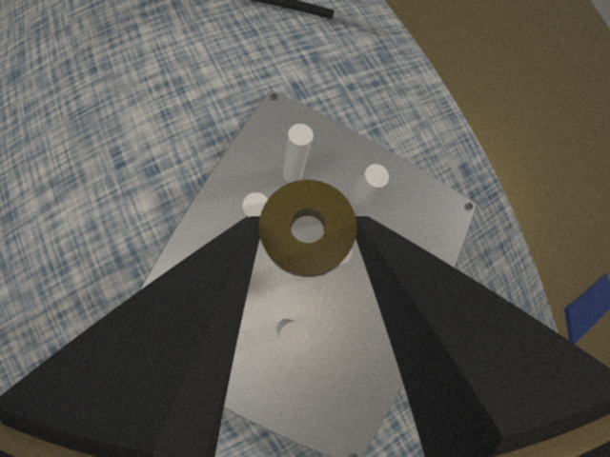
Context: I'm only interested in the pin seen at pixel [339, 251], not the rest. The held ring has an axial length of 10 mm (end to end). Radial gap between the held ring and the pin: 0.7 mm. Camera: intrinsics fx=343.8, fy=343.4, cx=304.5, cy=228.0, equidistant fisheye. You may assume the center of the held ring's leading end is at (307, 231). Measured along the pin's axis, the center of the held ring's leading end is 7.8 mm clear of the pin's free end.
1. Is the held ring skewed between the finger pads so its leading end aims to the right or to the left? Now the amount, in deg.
0°

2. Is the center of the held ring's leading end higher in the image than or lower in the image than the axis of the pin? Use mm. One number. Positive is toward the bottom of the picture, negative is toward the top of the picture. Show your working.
Leading end at (307, 231), pin at (339, 251)
Gap along the axis ≈ 7.8 mm
Pushed straight on, it lands at (305, 235)
Its miss has a component of 14.5 px toward the top of the picture
Scale that way ≈ 2.4 px/mm
Offset = 14.5 / 2.4 = 6.0 mm
Answer: -6.0
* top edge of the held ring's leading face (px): (307, 188)
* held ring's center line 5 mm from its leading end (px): (307, 228)
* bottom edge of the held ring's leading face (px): (307, 277)
